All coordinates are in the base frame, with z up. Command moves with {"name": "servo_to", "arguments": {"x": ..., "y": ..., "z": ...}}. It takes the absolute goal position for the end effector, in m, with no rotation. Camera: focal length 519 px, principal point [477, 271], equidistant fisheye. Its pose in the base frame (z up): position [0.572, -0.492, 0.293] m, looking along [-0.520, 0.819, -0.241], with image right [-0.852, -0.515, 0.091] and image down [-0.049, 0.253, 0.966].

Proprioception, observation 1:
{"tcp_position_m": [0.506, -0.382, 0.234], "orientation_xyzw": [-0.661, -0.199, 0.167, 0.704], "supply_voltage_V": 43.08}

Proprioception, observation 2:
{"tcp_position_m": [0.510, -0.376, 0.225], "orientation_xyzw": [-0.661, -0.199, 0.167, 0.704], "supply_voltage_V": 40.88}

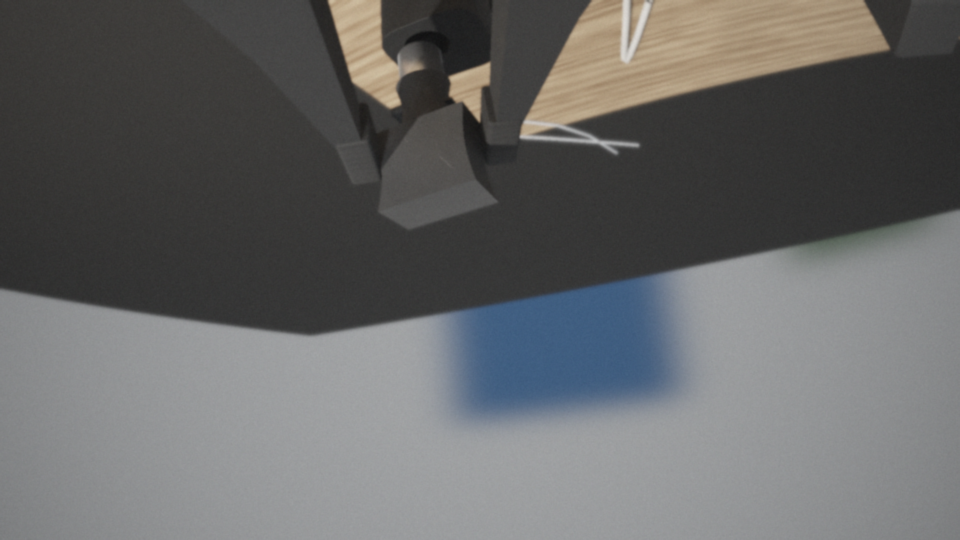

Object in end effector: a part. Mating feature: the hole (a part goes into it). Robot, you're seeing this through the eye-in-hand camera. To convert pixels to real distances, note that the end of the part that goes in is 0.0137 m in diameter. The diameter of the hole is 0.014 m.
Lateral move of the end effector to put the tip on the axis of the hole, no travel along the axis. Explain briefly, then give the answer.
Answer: Now at [0.510, -0.376, 0.225]
Move by [-0.001, -0.004, 0.000]
x: 0.510 - 0.001 = 0.509
y: -0.376 - 0.004 = -0.380
z: 0.225 + 0.000 = 0.225
Answer: {"name": "servo_to", "arguments": {"x": 0.509, "y": -0.380, "z": 0.225}}
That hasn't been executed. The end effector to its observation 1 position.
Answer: {"name": "servo_to", "arguments": {"x": 0.506, "y": -0.382, "z": 0.234}}
